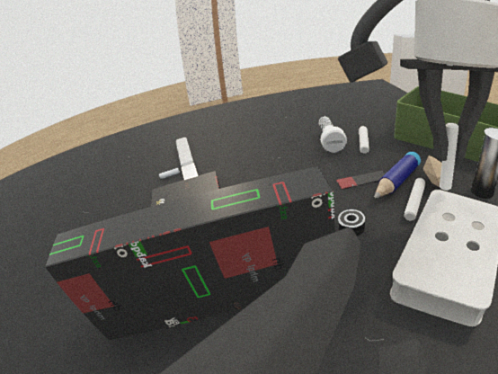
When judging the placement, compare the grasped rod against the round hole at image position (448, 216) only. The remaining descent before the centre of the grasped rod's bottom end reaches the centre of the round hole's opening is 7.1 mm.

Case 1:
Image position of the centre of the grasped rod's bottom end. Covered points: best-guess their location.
[445, 187]

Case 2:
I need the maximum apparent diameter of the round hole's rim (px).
13 px

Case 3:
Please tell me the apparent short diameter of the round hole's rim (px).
8 px

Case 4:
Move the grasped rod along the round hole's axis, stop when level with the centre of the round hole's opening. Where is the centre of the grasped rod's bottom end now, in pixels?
[443, 194]

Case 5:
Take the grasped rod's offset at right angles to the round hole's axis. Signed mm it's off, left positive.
9 mm

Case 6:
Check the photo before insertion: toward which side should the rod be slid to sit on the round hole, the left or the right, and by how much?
The right, 9 mm

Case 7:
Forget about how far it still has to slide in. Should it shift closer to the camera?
Yes

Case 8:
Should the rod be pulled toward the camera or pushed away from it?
pulled

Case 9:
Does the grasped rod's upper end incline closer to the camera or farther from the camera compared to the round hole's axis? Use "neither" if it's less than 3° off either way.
farther

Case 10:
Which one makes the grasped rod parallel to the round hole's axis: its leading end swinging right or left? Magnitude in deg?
left, 5°
